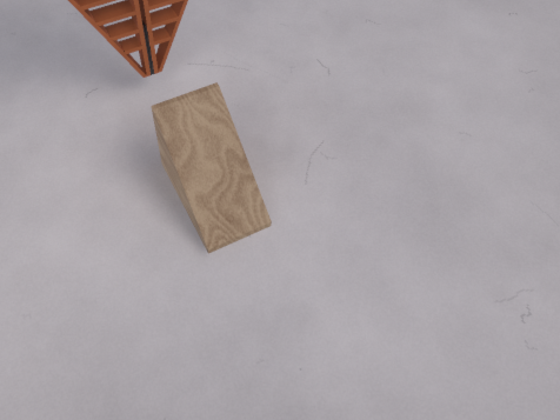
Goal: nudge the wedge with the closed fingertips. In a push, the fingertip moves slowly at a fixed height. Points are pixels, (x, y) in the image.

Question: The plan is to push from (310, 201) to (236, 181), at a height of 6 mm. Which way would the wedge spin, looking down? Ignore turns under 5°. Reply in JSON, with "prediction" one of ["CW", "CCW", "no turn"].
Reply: {"prediction": "CW"}
